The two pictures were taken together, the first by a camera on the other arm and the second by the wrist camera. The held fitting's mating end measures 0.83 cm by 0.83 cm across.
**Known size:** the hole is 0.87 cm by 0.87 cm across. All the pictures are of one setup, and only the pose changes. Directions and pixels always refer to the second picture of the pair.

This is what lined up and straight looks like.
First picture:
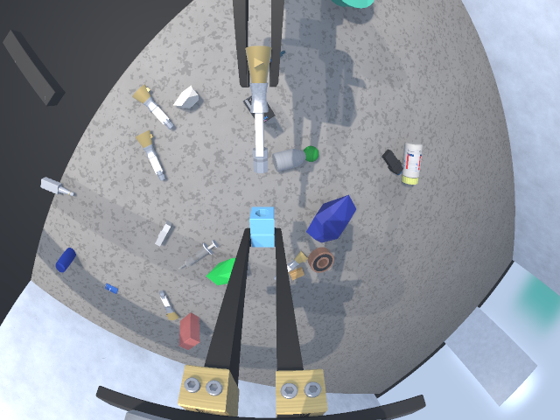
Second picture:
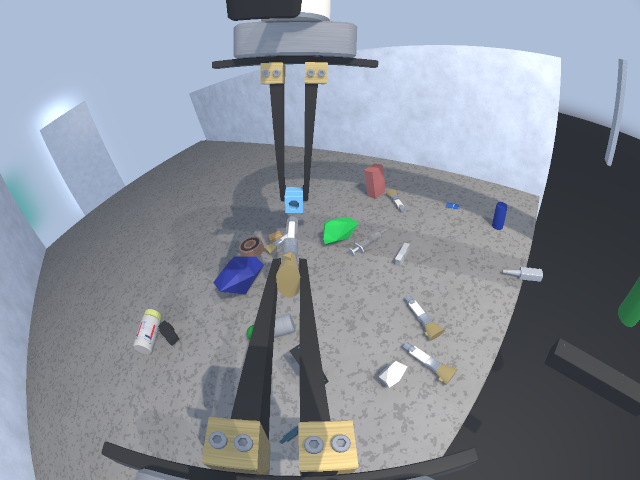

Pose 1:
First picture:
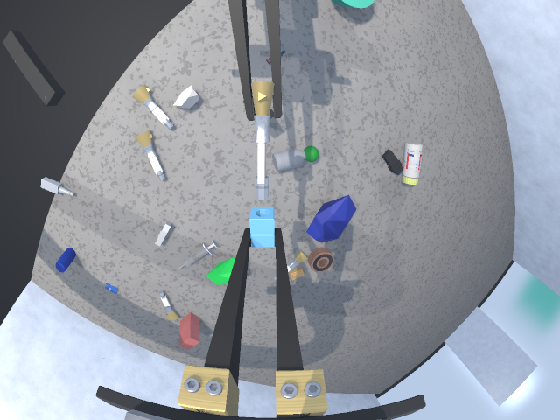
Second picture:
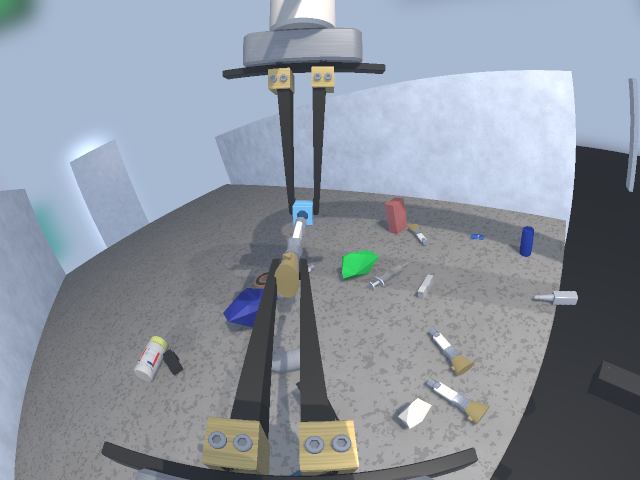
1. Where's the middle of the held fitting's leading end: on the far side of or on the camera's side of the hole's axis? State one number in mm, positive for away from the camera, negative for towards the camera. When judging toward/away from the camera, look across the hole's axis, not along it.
1

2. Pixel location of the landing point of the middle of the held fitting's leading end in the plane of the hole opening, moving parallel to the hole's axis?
(302, 217)

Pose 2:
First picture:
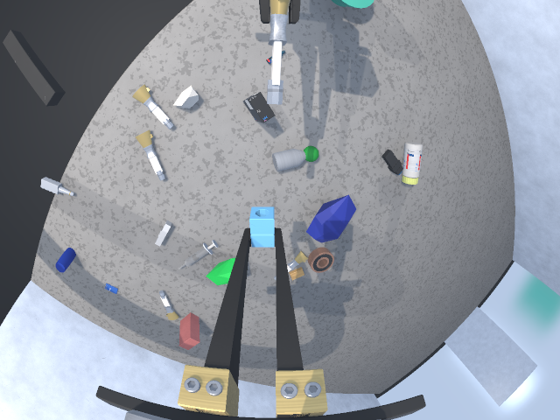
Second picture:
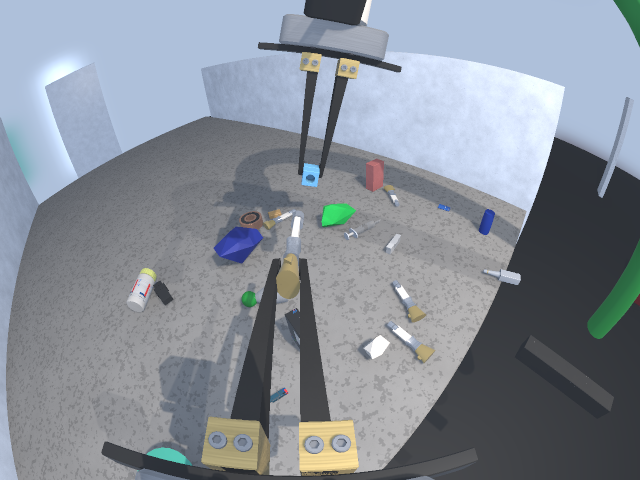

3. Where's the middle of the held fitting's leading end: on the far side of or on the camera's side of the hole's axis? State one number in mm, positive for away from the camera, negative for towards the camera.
3

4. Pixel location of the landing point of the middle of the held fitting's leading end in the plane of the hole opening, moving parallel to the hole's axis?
(301, 181)

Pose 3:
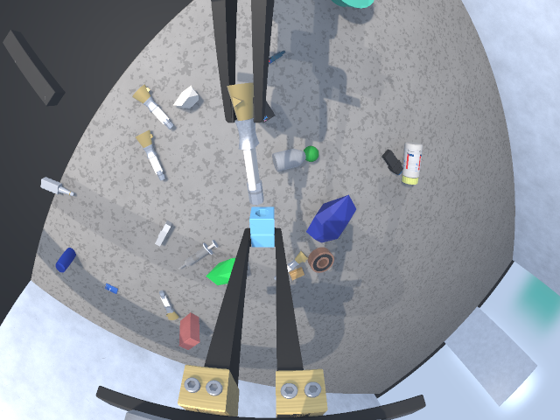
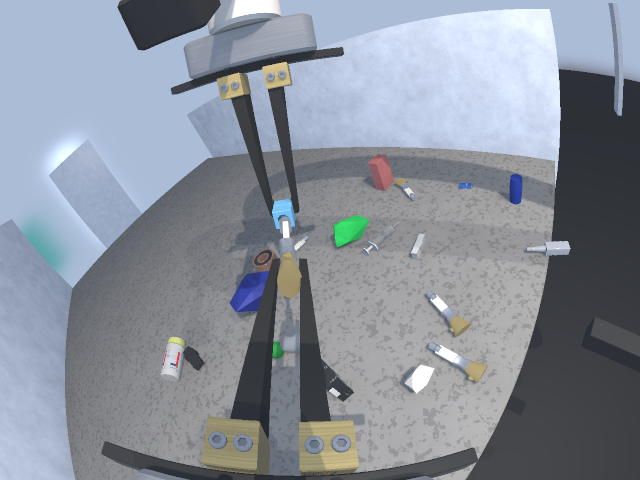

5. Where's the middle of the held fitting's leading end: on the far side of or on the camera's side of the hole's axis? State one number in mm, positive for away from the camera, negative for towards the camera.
-5

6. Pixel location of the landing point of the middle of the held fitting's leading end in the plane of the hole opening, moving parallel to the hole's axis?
(285, 215)

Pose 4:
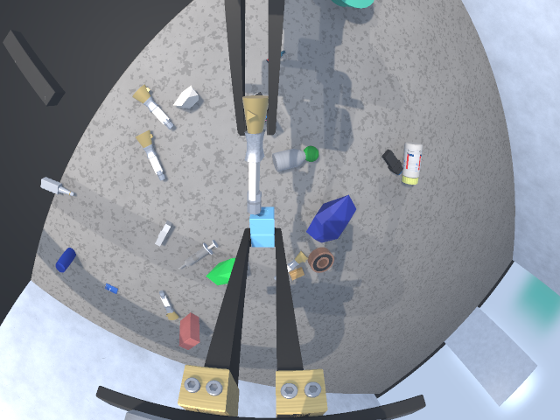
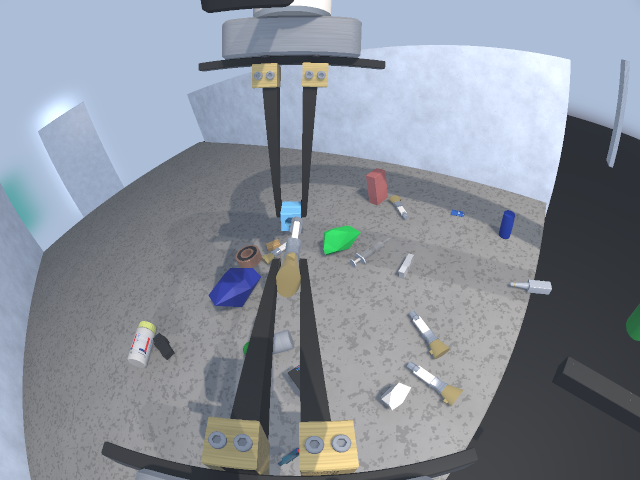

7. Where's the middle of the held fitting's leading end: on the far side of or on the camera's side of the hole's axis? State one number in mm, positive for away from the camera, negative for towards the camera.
-3

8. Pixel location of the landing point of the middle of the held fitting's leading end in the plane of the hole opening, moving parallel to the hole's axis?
(297, 219)
